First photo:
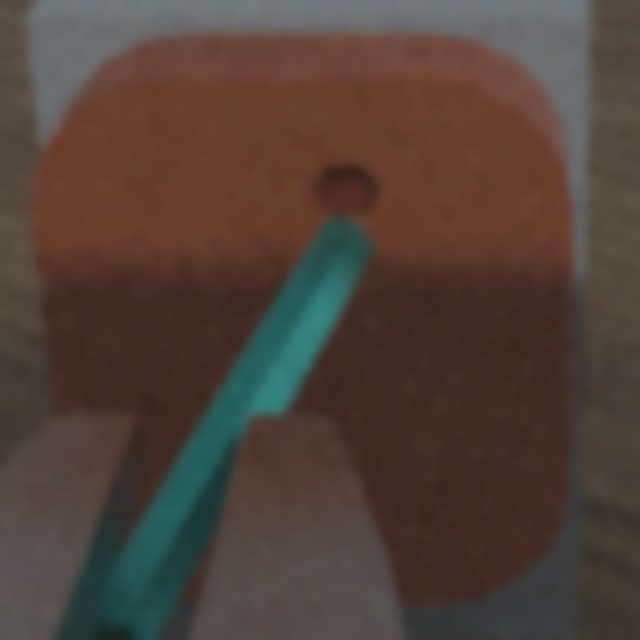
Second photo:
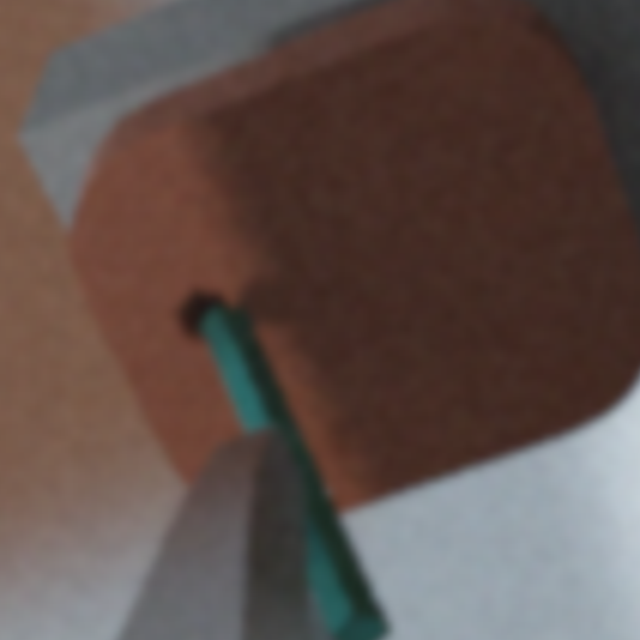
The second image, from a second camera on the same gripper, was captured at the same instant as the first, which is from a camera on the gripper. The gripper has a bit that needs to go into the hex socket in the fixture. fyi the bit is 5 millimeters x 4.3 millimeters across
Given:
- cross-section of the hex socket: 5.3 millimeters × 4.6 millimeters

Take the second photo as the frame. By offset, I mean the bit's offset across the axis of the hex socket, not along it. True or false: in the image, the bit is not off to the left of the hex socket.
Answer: True
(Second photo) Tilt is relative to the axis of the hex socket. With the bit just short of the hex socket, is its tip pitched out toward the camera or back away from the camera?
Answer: Out toward the camera
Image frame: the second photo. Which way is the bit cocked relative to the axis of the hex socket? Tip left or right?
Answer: left
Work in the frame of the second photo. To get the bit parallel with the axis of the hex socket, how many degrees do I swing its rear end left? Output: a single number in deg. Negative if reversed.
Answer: +17.7
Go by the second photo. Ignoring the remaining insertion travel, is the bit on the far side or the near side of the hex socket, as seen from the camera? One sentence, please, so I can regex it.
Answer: It is on the near side.
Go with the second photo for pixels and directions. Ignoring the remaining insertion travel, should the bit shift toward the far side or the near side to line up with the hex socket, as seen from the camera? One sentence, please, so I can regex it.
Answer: It should shift toward the far side.
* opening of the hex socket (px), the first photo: [345, 195]
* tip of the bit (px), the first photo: [346, 239]
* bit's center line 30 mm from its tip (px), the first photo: [184, 516]
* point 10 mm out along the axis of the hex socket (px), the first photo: [334, 252]
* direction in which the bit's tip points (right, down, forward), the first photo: [0.28, -0.56, 0.78]
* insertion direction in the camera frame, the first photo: [0.00, -0.41, 0.91]
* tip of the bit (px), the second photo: [226, 323]
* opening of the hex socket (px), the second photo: [207, 316]
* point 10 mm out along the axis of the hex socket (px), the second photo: [201, 366]
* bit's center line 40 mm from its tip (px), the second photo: [360, 628]
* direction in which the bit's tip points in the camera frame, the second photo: [-0.28, -0.66, 0.70]
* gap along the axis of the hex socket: 3.5 mm
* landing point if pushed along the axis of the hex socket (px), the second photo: [227, 306]
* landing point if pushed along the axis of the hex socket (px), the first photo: [349, 220]
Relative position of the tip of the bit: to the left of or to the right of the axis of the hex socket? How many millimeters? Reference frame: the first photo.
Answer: right, 0.6 mm
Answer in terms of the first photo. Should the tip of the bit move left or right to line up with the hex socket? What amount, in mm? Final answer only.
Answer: left, 0.6 mm
